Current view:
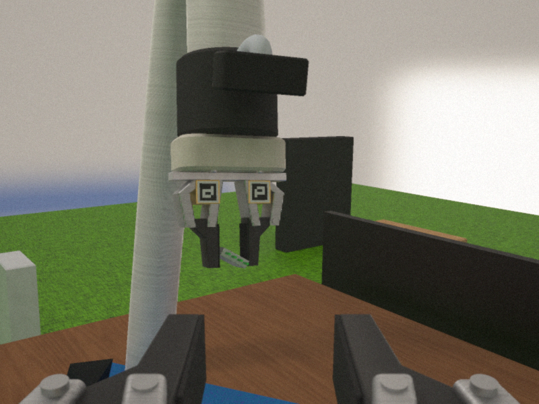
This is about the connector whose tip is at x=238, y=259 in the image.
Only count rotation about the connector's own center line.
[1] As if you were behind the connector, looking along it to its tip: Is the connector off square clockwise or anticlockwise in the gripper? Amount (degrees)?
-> 30 degrees anticlockwise
